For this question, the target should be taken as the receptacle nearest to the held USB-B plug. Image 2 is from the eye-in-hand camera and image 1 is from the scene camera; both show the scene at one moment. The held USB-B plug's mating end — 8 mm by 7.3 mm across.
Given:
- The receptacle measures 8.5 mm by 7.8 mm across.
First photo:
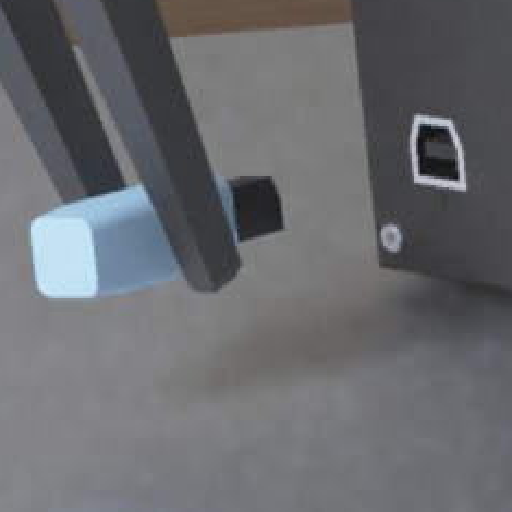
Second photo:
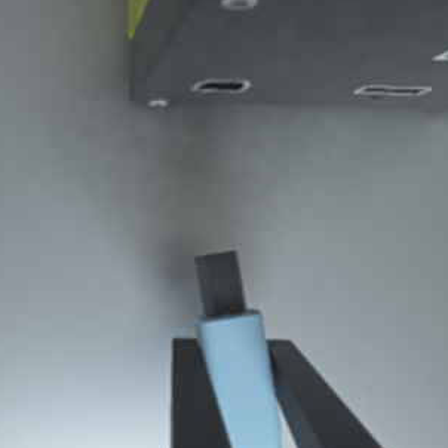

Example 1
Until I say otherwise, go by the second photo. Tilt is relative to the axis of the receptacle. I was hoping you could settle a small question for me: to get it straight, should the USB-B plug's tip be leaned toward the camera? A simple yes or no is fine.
Yes
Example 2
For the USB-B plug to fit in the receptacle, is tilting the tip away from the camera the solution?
No
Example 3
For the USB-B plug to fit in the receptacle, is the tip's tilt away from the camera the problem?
Yes
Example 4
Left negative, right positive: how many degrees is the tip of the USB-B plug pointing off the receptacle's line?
-11°
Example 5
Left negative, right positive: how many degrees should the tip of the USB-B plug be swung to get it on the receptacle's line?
11°
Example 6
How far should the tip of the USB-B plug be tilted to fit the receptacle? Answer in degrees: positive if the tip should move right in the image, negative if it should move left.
+11°
